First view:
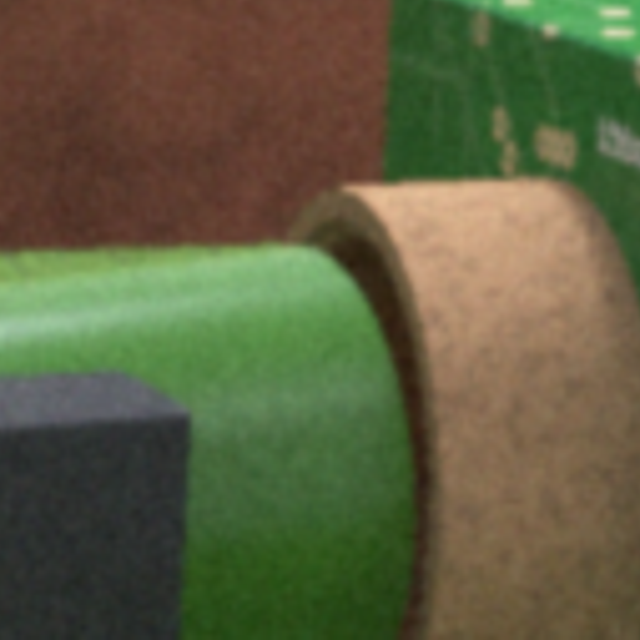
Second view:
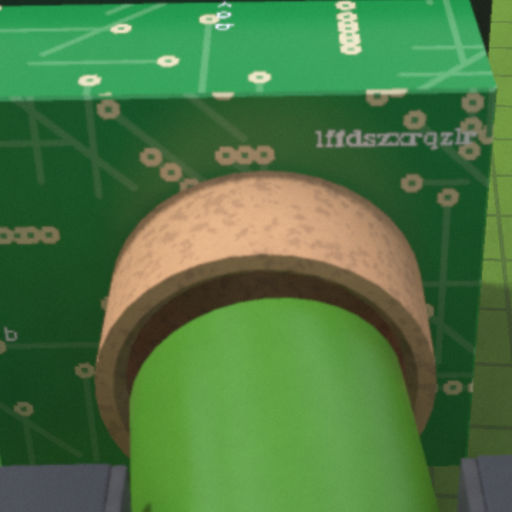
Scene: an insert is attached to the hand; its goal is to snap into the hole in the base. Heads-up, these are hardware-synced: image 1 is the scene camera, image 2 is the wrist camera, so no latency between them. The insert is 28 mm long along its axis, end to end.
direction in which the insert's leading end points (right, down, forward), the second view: [-0.13, -0.53, 0.84]
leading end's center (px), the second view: (267,401)
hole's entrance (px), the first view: (340,471)
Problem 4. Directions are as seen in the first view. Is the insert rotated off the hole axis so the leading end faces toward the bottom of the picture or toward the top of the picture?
up
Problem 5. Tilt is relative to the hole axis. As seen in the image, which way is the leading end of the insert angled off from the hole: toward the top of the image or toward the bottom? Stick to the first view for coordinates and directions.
top
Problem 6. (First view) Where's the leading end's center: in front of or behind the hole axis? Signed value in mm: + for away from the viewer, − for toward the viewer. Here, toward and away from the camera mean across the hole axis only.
-0.2
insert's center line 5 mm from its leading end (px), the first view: (228,484)
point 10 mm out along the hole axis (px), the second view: (265,477)
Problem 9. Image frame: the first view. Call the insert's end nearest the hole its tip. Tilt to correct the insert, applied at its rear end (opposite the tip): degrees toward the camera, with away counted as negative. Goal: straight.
-5°
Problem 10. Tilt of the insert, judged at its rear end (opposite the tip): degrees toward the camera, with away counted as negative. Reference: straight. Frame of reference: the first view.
5°
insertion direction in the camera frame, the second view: [-0.02, -0.50, 0.87]
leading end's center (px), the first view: (314,471)
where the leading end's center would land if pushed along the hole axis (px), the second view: (268,388)
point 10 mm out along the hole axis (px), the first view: (160,484)
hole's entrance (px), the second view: (266,390)
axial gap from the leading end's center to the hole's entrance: 1.6 mm
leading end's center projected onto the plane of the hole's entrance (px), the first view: (341,469)
